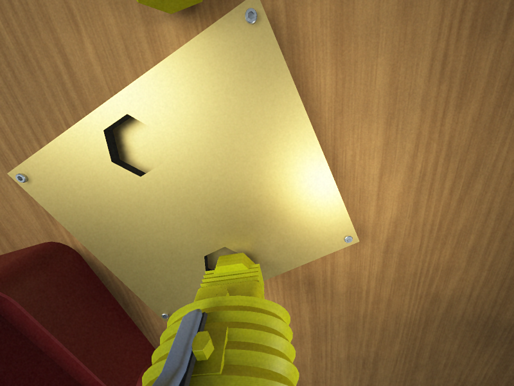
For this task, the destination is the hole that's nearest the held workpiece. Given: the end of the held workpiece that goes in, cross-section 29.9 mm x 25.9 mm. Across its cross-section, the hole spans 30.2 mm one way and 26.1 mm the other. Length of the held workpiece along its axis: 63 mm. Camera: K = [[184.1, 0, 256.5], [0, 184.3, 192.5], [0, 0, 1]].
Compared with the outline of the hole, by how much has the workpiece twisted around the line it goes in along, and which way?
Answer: Clockwise, 18.0°.

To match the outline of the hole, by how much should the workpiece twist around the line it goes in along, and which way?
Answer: Anticlockwise, 18.0°.

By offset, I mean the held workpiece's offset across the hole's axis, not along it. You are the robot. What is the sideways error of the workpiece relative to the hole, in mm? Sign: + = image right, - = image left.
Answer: +7 mm

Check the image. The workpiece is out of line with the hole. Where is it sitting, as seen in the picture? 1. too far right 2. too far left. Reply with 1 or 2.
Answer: 1

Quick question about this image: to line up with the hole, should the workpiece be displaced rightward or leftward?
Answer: It should be displaced leftward.
